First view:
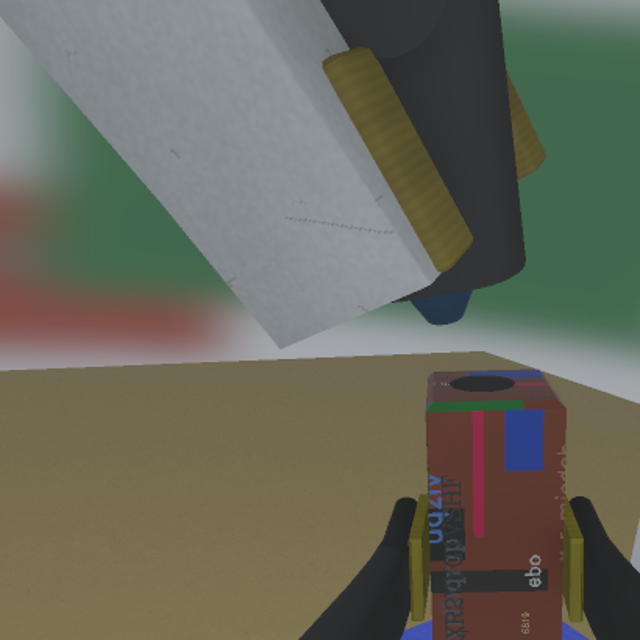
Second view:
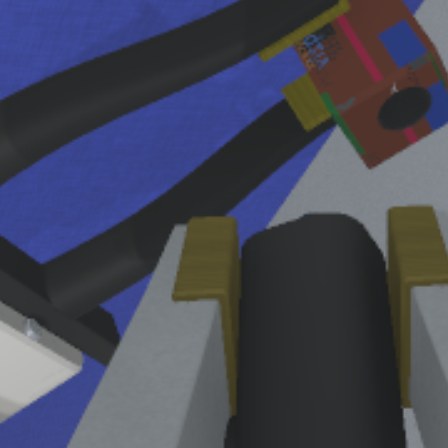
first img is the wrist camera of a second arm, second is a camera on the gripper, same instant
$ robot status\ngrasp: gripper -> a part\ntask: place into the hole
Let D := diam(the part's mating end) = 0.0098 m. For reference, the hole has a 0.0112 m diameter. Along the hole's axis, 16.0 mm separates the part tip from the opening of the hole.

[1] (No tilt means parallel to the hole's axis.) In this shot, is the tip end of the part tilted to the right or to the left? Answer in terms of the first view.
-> It's tilted to the right.

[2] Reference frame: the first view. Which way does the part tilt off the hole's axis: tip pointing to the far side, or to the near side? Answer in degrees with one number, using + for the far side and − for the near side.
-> 16.8

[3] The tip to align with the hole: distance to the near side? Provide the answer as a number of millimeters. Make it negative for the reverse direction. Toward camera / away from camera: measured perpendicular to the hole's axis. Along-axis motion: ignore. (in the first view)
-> -25

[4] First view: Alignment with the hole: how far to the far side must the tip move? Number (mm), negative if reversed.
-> 25
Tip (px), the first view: [445, 316]
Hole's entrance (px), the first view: [482, 383]
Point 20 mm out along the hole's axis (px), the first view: [481, 270]
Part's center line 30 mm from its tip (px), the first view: [402, 78]
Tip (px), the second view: [312, 221]
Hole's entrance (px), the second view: [405, 109]
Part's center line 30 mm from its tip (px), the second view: [319, 377]
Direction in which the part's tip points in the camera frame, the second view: [-0.09, -0.70, 0.71]
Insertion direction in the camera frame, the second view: [-0.40, -0.66, 0.64]
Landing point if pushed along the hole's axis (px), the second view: [283, 158]
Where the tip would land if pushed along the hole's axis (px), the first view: [447, 428]
